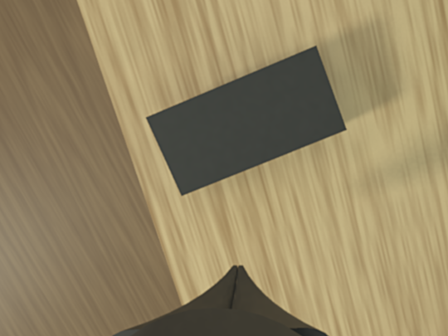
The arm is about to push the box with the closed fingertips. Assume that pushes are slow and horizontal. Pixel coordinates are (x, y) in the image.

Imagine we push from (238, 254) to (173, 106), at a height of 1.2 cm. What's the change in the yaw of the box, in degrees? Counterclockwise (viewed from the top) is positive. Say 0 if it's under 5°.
-45
